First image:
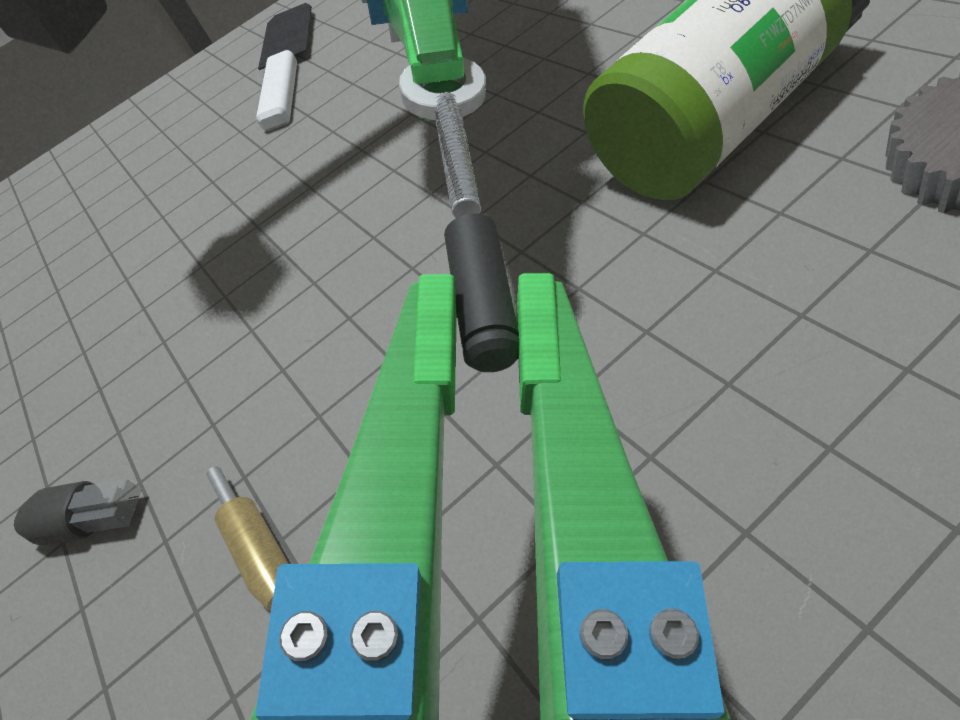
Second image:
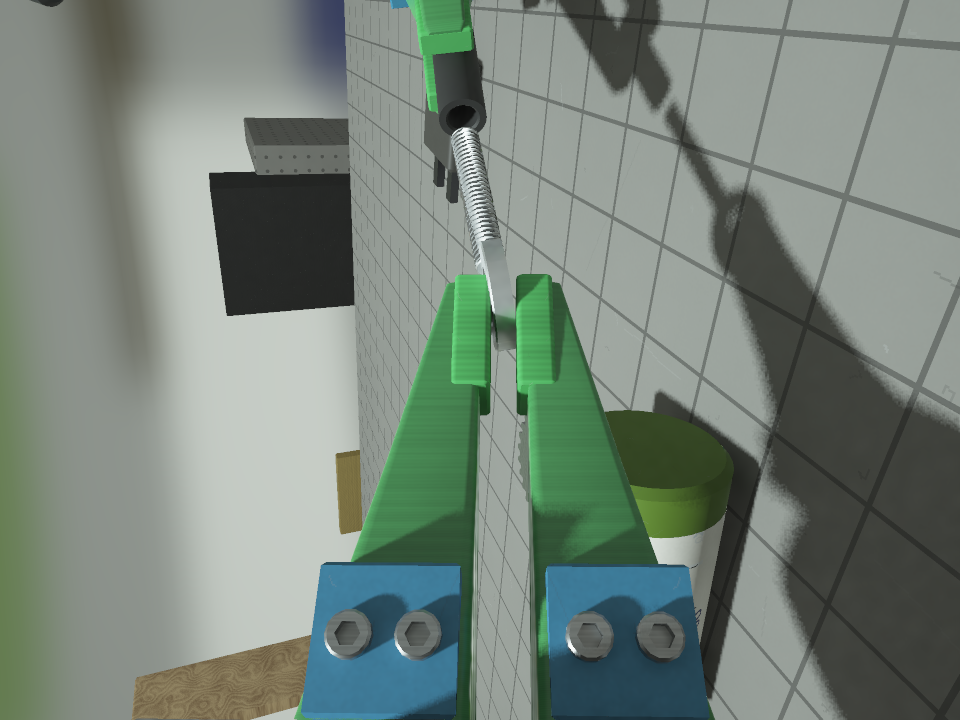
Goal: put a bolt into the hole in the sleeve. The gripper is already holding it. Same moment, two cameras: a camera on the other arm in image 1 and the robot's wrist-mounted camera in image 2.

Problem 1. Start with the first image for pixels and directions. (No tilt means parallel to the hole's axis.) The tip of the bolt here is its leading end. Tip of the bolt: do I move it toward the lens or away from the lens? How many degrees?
Away from the lens, 3°
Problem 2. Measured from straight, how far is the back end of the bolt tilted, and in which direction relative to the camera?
3°, away from the camera
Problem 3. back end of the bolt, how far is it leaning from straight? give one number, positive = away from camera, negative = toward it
+3°
